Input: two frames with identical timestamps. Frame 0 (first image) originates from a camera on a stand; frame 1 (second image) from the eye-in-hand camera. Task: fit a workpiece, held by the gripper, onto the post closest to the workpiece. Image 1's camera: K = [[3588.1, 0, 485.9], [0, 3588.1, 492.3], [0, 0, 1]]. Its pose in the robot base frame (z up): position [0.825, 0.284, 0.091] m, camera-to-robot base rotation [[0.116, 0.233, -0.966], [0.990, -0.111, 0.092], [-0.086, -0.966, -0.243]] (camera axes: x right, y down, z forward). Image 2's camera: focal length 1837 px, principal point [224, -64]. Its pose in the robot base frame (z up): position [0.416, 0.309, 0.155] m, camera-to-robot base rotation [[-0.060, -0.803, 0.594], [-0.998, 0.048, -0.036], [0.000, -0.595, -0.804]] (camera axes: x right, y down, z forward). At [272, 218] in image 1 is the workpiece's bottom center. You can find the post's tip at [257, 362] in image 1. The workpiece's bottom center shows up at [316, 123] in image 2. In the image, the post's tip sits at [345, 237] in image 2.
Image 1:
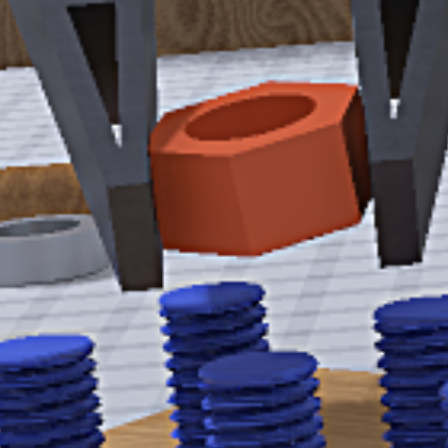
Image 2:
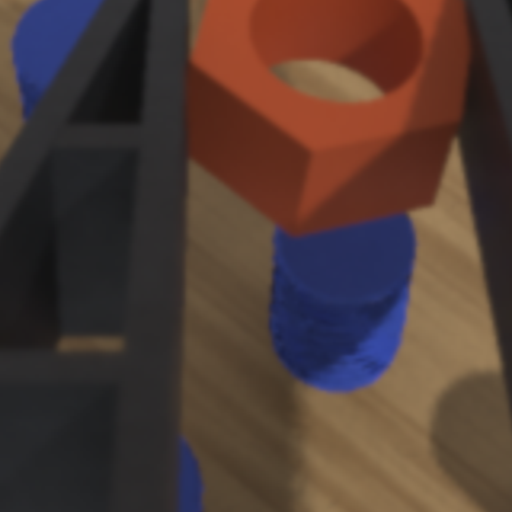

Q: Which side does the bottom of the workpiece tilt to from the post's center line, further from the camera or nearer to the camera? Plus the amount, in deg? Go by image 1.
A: 8.6° further

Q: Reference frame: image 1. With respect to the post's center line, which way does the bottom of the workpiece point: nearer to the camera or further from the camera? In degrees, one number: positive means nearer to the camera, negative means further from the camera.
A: -8.6

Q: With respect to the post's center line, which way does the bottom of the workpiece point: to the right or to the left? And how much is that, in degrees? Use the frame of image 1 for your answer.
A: 6.5° right

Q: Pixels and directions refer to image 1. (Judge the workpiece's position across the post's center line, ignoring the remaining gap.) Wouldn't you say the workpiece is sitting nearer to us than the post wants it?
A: Yes

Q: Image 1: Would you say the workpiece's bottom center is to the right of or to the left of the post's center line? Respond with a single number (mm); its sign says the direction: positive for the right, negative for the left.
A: 2.9

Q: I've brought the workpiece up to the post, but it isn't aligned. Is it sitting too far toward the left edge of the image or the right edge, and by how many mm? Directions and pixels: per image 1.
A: The right edge, 2.9 mm

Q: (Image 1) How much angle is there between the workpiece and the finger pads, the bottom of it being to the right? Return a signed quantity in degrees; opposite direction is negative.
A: 6.3

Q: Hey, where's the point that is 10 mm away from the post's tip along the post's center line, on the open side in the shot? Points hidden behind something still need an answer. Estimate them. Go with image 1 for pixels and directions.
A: [247, 261]

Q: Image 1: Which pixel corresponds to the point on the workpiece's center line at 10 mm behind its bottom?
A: [250, 119]

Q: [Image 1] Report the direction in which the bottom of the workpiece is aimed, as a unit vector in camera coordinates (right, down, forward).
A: [0.18, 0.90, 0.39]

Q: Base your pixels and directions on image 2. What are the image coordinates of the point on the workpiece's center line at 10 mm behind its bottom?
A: [336, 35]

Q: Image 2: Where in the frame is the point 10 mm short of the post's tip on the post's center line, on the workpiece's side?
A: [352, 177]

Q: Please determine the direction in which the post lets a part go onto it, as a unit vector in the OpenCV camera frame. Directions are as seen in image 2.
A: [0.00, 0.59, 0.80]

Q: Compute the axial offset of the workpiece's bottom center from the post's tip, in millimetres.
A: 14.3

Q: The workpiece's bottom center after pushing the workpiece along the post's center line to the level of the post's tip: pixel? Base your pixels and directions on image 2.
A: [309, 213]

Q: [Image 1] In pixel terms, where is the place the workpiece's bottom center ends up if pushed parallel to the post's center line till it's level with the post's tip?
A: [287, 364]
